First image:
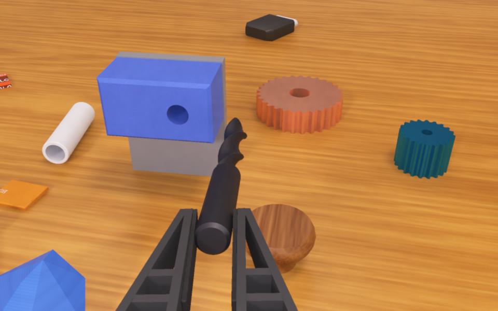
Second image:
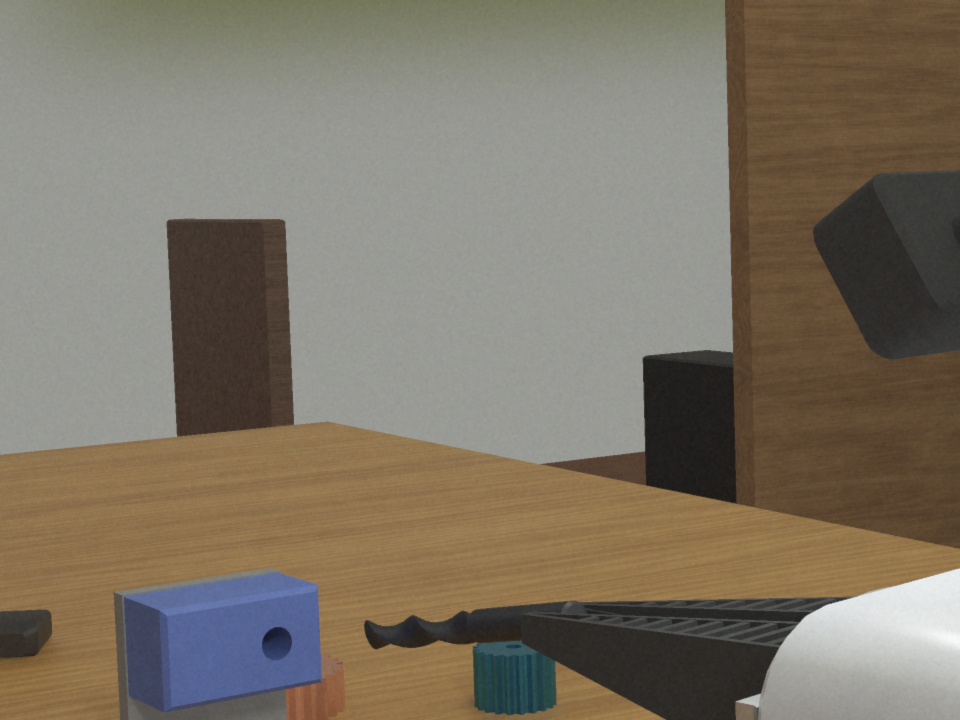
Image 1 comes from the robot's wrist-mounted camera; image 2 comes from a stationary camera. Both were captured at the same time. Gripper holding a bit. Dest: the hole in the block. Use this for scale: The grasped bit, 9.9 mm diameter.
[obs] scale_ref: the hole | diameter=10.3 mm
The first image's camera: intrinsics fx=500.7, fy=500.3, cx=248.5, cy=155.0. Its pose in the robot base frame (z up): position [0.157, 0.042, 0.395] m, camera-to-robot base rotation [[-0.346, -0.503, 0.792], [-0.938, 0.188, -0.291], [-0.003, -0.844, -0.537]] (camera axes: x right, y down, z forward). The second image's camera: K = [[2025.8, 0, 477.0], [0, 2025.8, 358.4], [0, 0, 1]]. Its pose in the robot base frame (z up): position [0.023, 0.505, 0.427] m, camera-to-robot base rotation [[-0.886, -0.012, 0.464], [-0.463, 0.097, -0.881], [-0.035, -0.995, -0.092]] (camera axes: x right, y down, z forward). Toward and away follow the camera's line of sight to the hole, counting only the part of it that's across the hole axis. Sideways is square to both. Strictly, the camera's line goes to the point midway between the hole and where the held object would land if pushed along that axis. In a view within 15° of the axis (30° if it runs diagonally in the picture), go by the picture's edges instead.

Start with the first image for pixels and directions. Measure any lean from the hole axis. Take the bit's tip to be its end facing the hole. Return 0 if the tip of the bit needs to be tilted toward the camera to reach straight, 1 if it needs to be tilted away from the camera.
0
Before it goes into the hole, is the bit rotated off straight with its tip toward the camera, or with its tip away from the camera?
It's rotated with its tip away from the camera.
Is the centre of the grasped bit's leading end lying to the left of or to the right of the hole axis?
right
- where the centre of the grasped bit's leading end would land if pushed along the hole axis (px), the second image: (359, 630)
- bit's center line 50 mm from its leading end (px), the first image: (227, 171)
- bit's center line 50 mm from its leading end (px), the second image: (471, 626)
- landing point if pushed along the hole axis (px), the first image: (240, 120)
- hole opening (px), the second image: (276, 643)
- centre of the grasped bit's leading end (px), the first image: (237, 127)
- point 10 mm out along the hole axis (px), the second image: (292, 649)
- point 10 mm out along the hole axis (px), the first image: (171, 125)
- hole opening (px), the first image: (177, 114)
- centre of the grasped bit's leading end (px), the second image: (371, 634)
